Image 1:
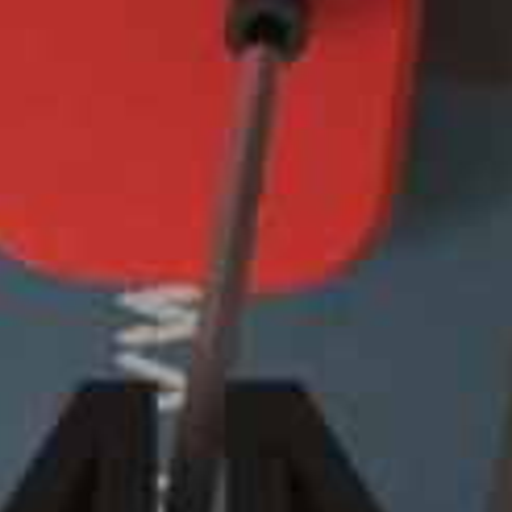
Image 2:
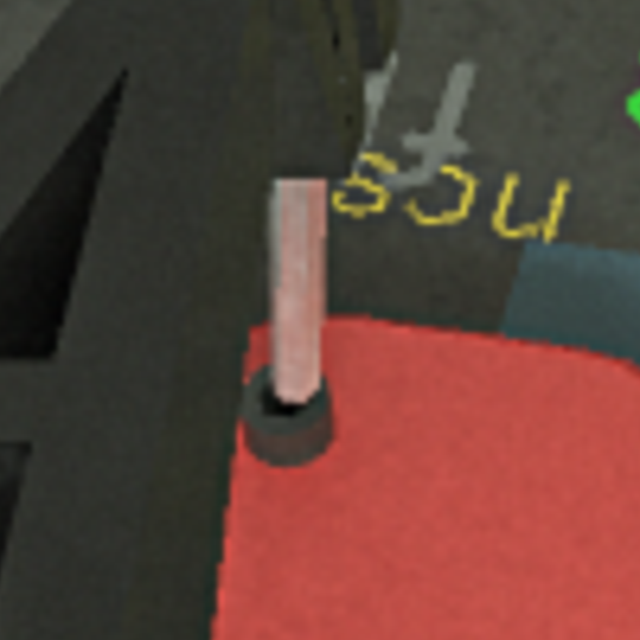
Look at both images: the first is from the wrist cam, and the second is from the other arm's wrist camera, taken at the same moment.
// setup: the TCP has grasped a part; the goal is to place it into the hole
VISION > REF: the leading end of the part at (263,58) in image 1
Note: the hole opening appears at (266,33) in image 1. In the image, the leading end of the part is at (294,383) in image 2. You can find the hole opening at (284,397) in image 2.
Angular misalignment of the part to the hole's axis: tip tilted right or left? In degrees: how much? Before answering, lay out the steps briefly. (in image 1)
Tip at (263,58)
30 mm back along its center line: (214,354)
If it were straight, that would be at (237,312)
The difference has a component of 19.3 px left
At about 15.15 px/mm, that's 19.3 / 15.15 = 1.3 mm
Its rear end leans asin(1.3 / 30) = 2° that way, so its tip points right
Answer: Right, 2 degrees

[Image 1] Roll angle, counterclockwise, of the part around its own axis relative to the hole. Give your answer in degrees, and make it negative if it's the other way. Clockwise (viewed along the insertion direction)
+2

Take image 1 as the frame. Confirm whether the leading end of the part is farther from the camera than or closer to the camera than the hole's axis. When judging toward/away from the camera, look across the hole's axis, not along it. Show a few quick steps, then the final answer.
Image 1: tip at (263,58), hole at (266,33)
Image 2: tip at (294,383), hole at (284,397)
Let g be the gap along the axis, d the offset away from image 1's camera, and s the offset to the right in image 1
s ≈ 0.0 mm
In image 1 it looks 1.8 mm out along the axis: 0.54 g + 0.84 d = 1.8
In image 2 it looks 0.8 mm out along the axis: 0.61 g - 0.33 d + 0.72 s = 0.8
Solving: g = 1.8 mm, d = 1.0 mm
Answer: Farther

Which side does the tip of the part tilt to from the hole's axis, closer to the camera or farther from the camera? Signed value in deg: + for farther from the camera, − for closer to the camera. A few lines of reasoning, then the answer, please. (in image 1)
If it were straight, the part would be seen about 33° from end-on
It's seen about 41° from end-on
Its rear end leans 41 - 33 = 8° farther from the camera, so its tip points closer to the camera
Answer: -8
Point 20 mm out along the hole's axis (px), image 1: (250,191)
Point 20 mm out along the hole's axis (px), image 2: (250,214)
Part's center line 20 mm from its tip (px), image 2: (299,217)
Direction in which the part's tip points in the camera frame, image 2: [-0.10, 0.60, 0.79]
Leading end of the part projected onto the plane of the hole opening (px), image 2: (297,399)
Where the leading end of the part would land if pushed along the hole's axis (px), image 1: (264,44)
